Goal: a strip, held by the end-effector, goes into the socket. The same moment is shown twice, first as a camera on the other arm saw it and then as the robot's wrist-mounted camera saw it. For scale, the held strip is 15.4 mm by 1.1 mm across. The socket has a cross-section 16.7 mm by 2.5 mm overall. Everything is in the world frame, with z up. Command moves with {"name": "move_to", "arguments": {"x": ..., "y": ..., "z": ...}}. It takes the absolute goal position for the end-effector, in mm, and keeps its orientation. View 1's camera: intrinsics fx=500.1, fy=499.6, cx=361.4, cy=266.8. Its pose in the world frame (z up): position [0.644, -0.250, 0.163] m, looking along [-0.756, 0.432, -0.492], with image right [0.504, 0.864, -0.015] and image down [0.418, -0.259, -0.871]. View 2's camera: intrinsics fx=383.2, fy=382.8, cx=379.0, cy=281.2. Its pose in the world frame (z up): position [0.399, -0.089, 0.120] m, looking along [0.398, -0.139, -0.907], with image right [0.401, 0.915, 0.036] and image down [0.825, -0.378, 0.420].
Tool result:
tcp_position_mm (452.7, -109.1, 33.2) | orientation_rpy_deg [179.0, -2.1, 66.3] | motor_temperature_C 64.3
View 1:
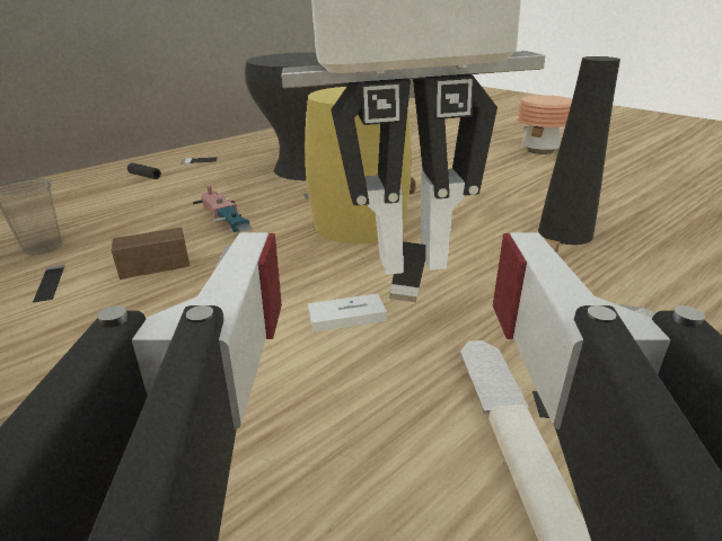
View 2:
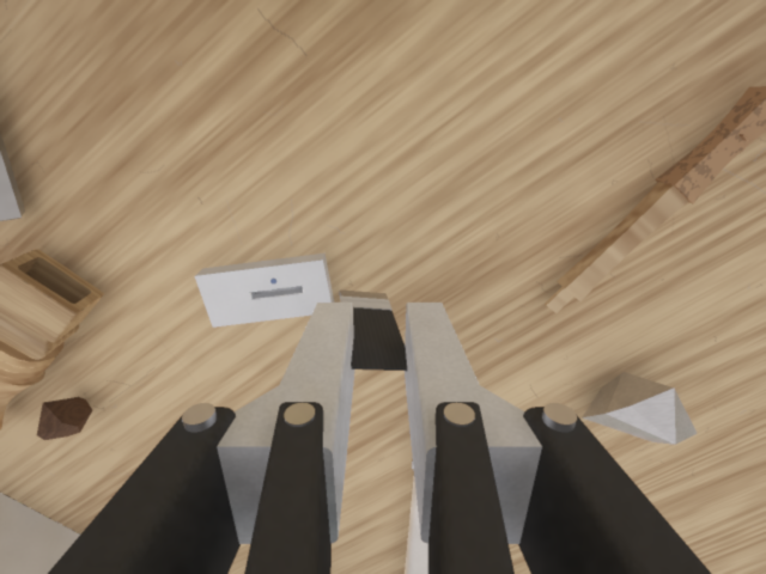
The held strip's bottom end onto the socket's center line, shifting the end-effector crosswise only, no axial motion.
{"name": "move_to", "arguments": {"x": 441.6, "y": -134.9, "z": 33.2}}
